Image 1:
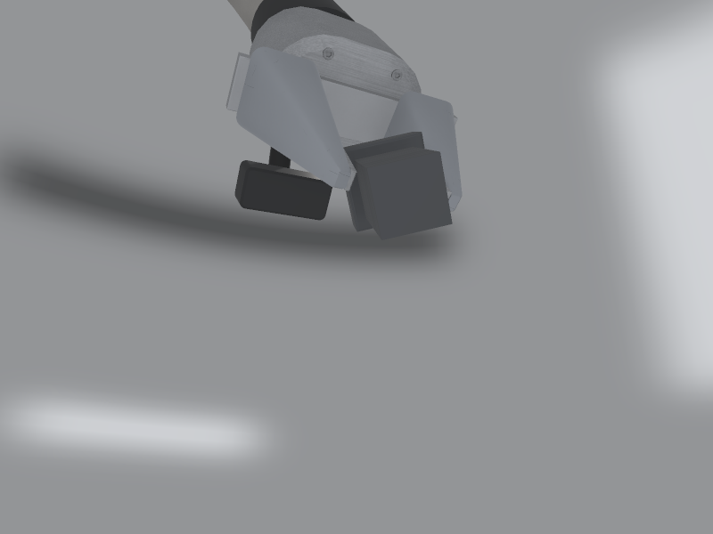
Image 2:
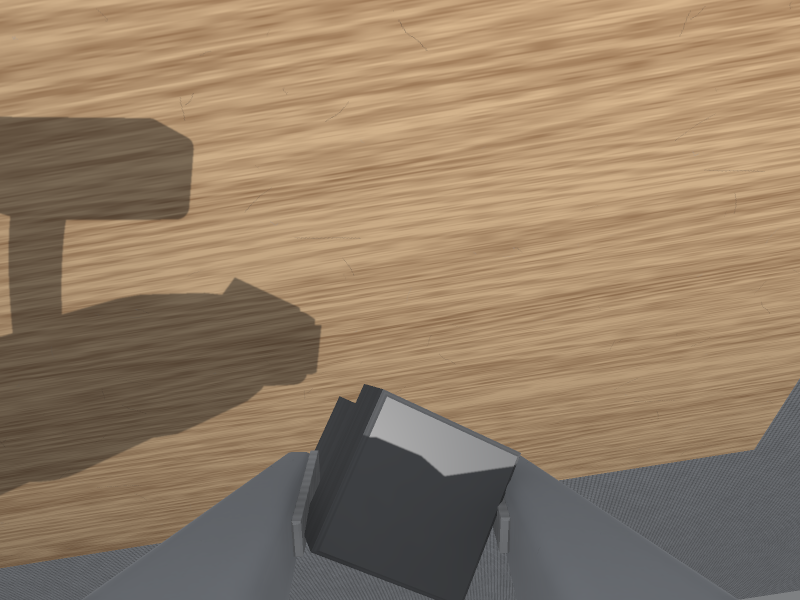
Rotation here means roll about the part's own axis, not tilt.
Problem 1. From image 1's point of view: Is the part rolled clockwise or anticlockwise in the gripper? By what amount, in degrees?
Anticlockwise, 26 degrees
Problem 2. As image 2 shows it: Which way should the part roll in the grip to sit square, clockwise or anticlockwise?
Anticlockwise
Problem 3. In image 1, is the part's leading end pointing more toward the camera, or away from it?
Toward
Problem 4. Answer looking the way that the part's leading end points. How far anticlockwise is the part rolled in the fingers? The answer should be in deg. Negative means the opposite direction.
-26
